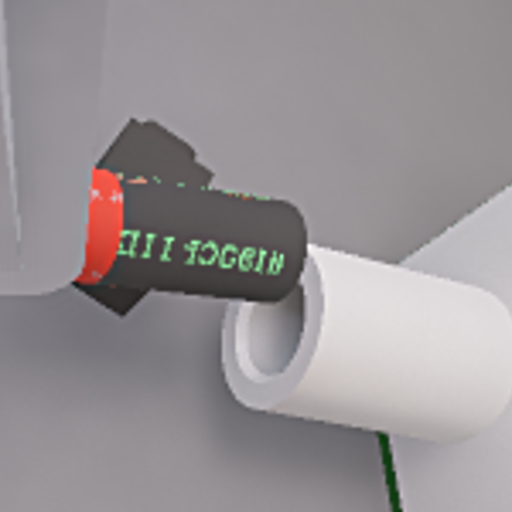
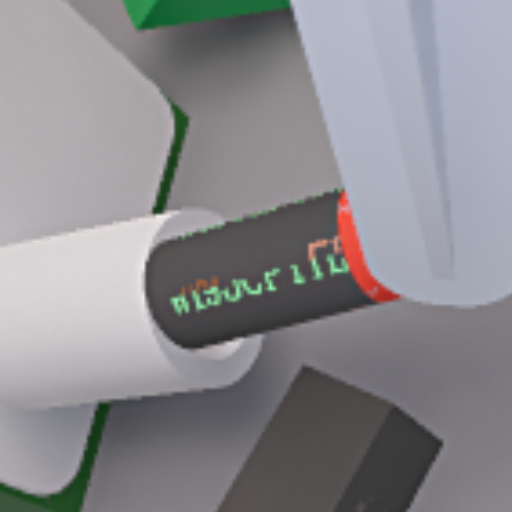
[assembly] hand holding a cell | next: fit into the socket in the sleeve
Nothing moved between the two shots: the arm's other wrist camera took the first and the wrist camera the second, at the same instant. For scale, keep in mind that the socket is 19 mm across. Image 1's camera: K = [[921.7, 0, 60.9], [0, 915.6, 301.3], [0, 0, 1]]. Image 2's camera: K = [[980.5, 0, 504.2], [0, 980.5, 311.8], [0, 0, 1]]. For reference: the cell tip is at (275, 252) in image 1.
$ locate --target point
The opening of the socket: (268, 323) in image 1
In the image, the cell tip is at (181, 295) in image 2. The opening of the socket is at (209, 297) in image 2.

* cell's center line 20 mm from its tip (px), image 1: (177, 238)
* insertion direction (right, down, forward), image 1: [0.92, 0.19, 0.34]
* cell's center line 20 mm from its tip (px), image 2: (286, 266)
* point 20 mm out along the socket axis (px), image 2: (304, 282)
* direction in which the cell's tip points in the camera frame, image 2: [-0.92, 0.22, 0.33]
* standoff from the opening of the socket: 6 mm
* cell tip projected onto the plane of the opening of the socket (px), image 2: (152, 300)
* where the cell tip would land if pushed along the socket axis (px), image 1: (304, 259)

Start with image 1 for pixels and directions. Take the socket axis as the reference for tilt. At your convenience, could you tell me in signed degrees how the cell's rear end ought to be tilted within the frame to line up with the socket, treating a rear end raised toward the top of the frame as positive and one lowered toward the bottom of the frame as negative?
+5°

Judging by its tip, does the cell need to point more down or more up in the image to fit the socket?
down

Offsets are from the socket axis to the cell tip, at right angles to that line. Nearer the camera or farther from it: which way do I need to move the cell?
Farther from it.

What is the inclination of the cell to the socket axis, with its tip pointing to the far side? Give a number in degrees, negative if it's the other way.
4

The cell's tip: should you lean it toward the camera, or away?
toward
